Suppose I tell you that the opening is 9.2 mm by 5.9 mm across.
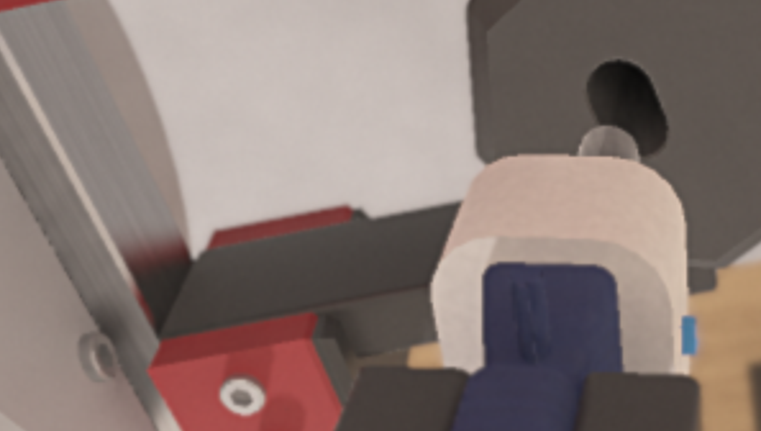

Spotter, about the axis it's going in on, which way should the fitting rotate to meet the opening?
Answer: Counterclockwise
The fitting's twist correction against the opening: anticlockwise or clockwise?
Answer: The twist correction is anticlockwise.
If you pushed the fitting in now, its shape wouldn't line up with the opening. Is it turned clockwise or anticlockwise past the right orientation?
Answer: It's turned clockwise past it.
